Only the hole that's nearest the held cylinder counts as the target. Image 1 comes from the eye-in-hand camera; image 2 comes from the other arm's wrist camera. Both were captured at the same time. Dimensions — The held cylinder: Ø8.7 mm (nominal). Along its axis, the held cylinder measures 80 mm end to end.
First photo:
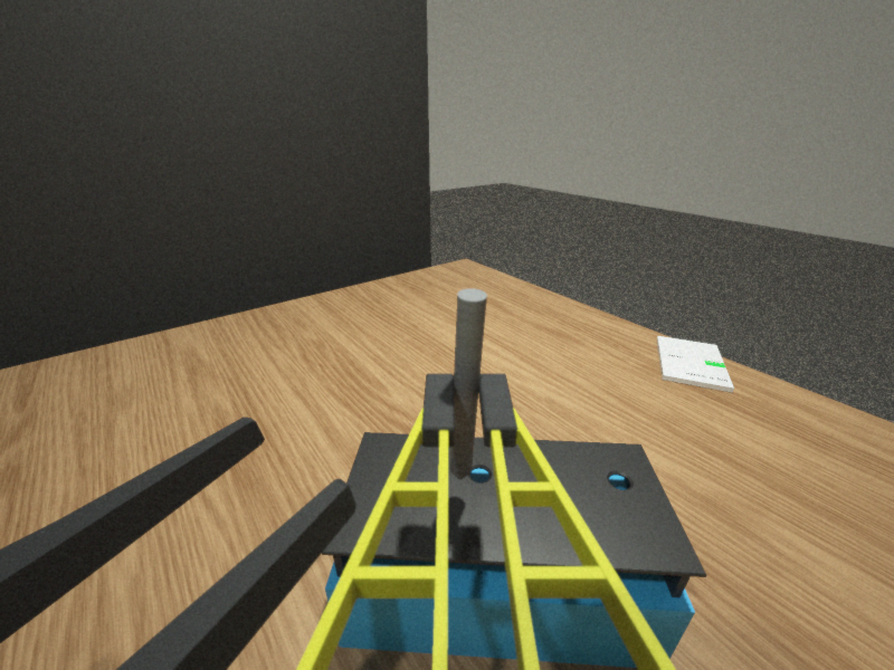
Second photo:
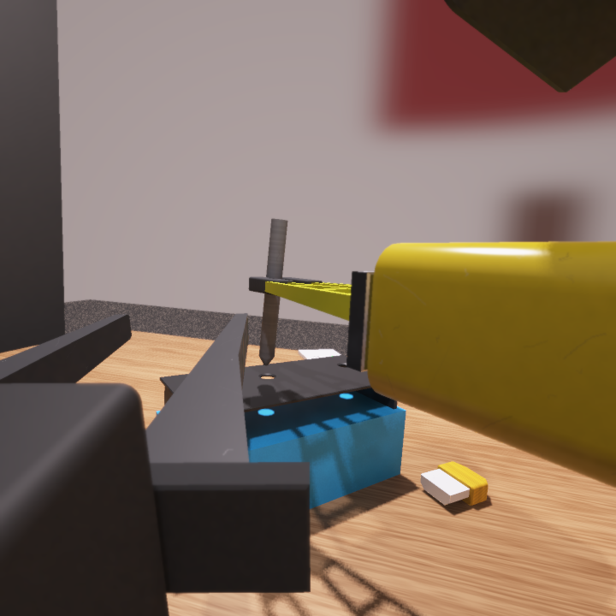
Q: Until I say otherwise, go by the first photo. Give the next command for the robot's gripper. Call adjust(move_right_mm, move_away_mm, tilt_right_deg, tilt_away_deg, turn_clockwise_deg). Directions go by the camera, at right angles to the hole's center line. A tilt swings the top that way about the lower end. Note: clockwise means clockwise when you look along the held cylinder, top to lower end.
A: adjust(8.1, 12.8, -2, 3, 0)
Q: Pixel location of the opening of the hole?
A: (479, 473)
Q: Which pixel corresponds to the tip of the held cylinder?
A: (460, 476)
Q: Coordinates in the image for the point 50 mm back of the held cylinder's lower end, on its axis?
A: (466, 376)
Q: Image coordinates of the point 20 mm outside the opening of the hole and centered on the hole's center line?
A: (481, 439)
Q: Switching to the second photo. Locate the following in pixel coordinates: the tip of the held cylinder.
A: (265, 364)
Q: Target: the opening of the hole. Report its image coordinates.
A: (267, 376)
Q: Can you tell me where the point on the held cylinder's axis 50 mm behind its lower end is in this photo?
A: (274, 276)
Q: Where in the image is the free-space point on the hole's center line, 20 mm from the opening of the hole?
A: (268, 343)
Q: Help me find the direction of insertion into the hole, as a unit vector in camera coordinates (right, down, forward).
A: [-0.06, 0.99, 0.13]
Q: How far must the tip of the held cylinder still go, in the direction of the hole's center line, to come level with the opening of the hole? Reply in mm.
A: 11.3 mm
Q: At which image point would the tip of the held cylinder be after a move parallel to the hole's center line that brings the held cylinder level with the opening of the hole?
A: (265, 384)
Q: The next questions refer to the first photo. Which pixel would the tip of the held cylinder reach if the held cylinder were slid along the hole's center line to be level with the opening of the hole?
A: (459, 496)
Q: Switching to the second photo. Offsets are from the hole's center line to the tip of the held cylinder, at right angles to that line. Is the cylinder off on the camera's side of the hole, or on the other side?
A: the camera's side
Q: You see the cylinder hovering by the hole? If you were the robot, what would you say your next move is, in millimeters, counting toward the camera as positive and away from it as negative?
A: -15.1 mm
